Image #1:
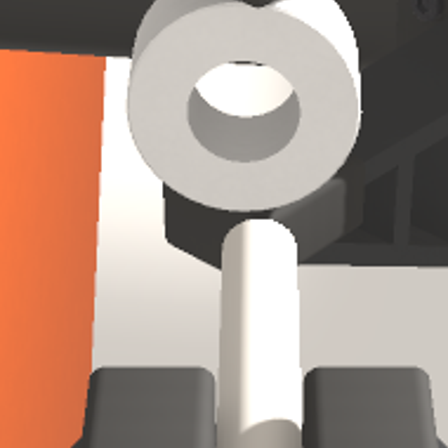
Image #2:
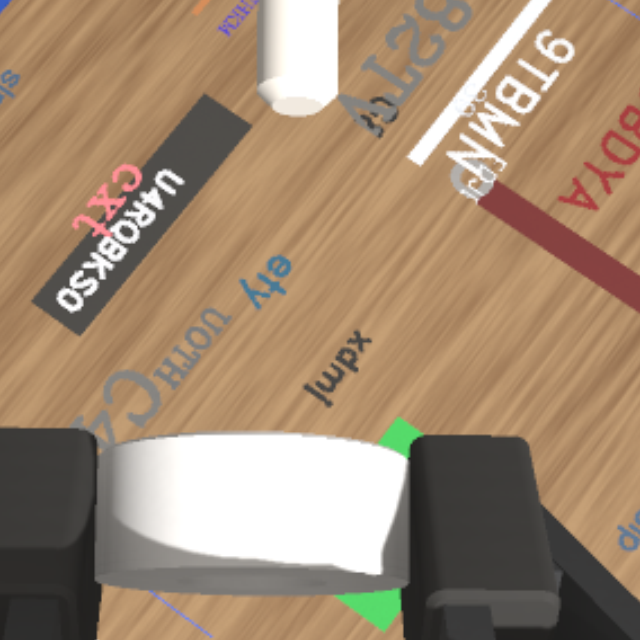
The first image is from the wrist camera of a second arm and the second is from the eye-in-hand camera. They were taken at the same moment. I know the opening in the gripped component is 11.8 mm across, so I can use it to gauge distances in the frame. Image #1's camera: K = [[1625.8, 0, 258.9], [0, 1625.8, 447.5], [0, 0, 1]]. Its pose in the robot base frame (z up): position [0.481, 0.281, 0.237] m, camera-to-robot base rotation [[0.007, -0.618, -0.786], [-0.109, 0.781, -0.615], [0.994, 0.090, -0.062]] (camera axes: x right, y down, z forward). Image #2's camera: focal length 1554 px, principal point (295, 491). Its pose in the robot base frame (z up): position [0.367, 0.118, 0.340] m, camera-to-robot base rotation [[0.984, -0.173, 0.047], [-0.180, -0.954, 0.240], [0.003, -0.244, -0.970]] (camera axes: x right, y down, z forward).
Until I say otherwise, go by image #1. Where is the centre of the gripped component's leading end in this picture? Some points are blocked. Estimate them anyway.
(243, 113)

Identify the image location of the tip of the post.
(259, 242)

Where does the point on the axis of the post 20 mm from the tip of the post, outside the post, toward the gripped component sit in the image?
(259, 128)

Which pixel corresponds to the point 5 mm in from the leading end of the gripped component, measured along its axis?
(244, 89)

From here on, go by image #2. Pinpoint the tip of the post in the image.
(297, 106)

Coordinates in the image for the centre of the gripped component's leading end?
(253, 459)

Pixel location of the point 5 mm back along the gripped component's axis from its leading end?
(252, 522)

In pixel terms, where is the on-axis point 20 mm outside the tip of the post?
(295, 349)

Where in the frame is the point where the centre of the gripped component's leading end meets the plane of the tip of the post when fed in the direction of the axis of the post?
(257, 113)

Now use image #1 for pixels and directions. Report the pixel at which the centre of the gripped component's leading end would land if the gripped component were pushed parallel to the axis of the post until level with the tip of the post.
(241, 271)

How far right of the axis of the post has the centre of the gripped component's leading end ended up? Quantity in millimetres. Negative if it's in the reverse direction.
-1.6

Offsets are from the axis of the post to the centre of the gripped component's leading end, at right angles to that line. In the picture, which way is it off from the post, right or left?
left

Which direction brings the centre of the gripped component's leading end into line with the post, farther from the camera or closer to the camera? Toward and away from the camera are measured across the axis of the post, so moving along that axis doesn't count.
closer

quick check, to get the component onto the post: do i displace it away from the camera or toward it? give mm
toward the camera, 3.2 mm

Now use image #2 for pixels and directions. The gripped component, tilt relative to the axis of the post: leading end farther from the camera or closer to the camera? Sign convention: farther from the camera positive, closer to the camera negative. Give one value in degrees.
1
